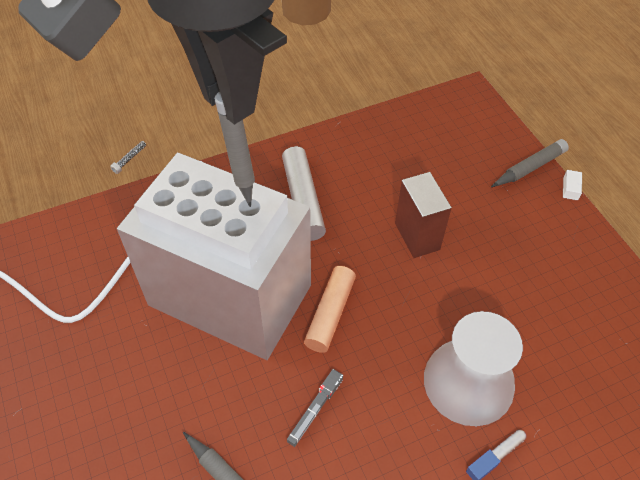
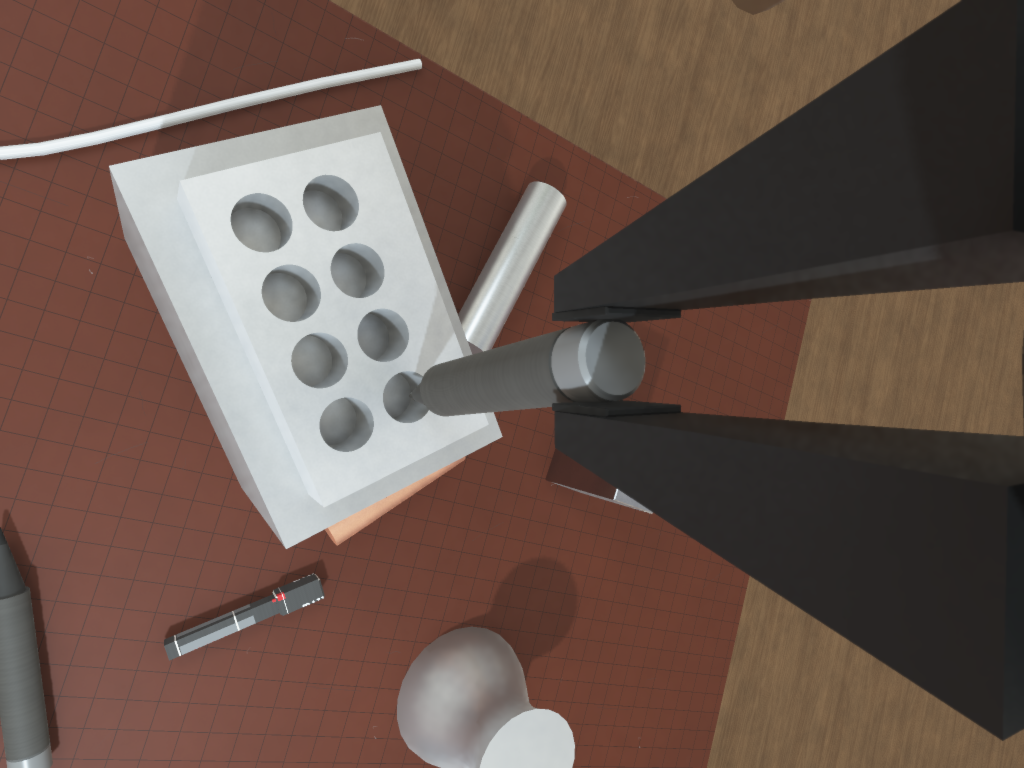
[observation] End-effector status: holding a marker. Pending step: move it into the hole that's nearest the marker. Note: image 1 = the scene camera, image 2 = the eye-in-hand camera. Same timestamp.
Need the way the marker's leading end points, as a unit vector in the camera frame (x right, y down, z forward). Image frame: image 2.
[-0.48, 0.08, 0.87]
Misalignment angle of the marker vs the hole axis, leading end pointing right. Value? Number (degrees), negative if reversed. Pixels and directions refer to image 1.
3
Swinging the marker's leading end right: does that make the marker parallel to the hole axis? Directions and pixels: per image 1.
no
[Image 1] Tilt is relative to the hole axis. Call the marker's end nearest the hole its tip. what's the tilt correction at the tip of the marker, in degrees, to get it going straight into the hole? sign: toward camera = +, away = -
-5°
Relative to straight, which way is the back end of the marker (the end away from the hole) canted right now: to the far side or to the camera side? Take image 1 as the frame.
Far side
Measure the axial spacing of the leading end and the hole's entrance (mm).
0.2
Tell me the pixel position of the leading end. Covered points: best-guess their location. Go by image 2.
(411, 396)
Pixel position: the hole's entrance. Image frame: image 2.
(408, 397)
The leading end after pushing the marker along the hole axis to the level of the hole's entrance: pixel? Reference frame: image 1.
(250, 206)
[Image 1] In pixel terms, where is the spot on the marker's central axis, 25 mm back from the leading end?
(245, 184)
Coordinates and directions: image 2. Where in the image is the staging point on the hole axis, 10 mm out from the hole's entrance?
(418, 398)
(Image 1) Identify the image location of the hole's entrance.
(249, 207)
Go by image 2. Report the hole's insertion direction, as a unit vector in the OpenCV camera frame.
[-0.48, -0.03, 0.87]
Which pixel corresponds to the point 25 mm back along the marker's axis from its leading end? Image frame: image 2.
(439, 390)
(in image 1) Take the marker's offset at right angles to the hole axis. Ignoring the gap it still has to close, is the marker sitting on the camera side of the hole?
No
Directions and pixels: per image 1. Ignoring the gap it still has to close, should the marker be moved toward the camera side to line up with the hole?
Yes
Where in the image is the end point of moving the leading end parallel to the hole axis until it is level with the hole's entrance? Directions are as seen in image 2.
(411, 396)
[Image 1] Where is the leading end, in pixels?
(250, 206)
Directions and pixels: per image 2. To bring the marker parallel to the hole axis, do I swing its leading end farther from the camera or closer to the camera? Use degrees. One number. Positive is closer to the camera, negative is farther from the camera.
1
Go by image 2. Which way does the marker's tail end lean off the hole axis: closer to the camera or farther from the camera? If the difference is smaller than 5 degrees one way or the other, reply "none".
none
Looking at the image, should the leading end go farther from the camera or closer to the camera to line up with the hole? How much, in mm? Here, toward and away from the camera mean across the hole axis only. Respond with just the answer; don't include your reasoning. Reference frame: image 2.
1.0 mm closer
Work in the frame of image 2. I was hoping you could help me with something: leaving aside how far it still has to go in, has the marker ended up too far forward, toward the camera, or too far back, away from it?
back
